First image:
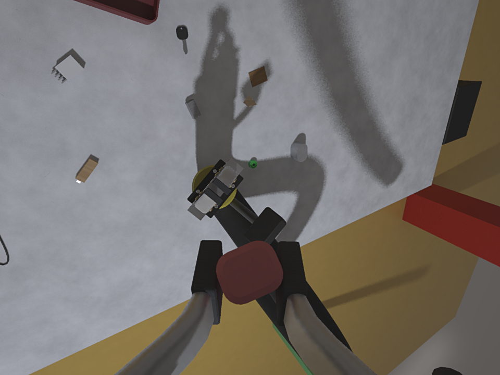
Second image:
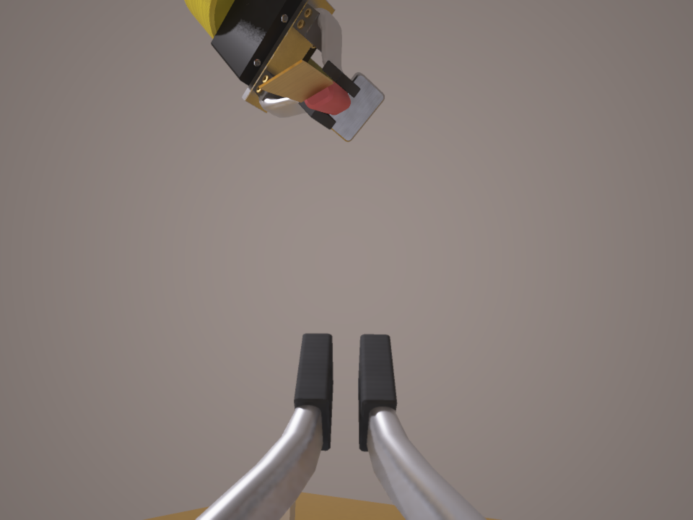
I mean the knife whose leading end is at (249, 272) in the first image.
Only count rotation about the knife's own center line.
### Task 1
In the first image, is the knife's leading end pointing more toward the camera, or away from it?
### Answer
away
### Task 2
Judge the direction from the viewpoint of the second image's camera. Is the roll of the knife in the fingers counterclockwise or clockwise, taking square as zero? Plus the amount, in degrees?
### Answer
clockwise, 23.9°
